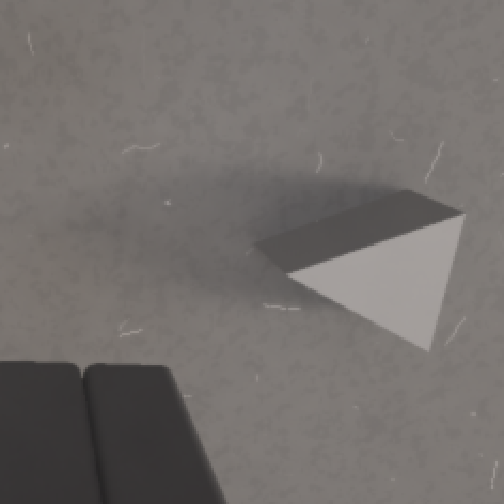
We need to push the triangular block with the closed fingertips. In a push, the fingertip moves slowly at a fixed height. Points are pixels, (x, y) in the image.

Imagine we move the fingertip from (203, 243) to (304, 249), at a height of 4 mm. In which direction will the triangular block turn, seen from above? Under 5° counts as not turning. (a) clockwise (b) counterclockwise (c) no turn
c
